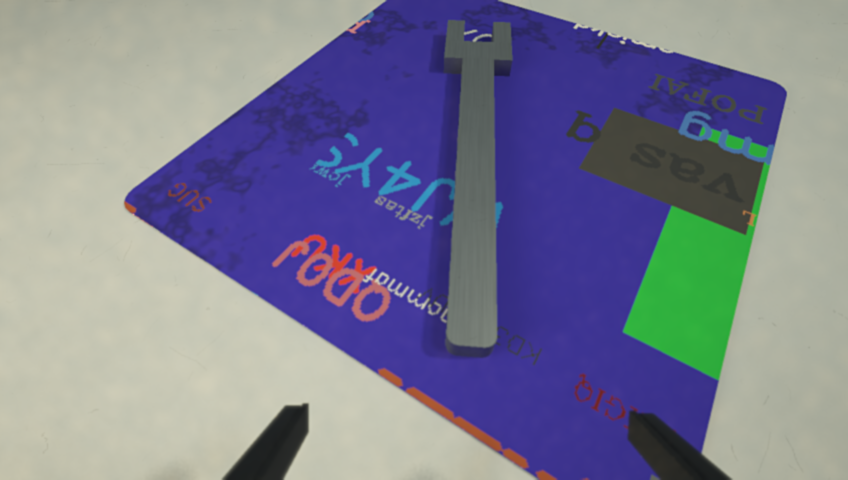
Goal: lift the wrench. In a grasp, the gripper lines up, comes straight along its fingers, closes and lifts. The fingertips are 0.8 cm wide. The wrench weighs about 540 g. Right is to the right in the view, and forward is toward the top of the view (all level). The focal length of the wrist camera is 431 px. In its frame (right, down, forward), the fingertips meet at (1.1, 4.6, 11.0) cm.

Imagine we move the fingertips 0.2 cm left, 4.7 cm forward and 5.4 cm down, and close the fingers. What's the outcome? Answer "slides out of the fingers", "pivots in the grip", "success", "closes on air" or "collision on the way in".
pivots in the grip

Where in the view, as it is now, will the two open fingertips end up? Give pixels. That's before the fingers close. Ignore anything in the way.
(350, 329) and (543, 333)

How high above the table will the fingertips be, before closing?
0.7 cm
